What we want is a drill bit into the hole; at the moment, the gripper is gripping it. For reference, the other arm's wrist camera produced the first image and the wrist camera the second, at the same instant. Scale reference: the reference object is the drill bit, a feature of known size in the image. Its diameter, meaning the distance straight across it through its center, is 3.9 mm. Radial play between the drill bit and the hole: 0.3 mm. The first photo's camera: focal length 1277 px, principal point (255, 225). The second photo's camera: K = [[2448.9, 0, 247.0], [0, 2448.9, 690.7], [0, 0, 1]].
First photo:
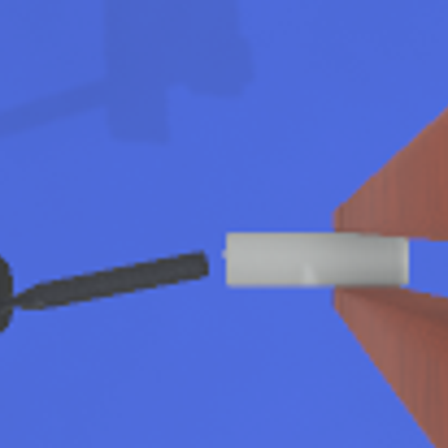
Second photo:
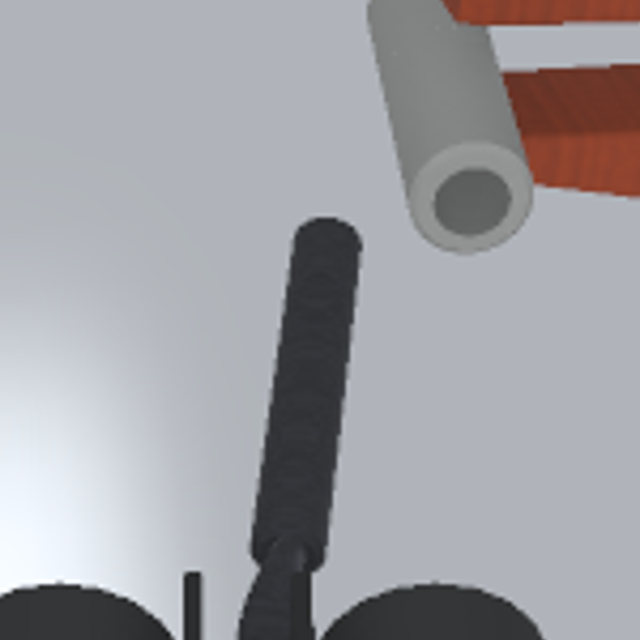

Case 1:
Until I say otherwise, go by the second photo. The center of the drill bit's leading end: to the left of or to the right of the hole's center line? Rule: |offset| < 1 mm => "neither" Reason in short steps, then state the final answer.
Leading end at (328, 239), hole at (472, 202)
Gap along the axis ≈ 3.2 mm
Pushed straight in, it lands at (323, 210)
Its miss has a component of 147.5 px left
Scale that way ≈ 17.5 px/mm
Offset = 147.5 / 17.5 = 8.4 mm
Answer: Left
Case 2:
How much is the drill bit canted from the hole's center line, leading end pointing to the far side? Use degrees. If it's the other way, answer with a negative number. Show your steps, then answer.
Leading end at (328, 239)
20 mm back along its center line: (294, 499)
If it were straight, that would be at (363, 448)
The difference has a component of 42.0 px to the far side
At about 15.75 px/mm, that's 42.0 / 15.75 = 2.7 mm
Its tail end leans asin(2.7 / 20) = 8° that way, so its leading end points to the near side
Answer: -8
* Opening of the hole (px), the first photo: (226, 260)
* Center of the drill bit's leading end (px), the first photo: (206, 263)
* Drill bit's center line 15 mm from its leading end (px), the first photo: (105, 283)
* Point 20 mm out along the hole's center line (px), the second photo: (524, 403)
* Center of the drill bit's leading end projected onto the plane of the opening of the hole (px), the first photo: (228, 263)
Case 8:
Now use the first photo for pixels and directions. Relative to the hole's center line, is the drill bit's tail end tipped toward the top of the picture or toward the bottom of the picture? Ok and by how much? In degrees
10° down
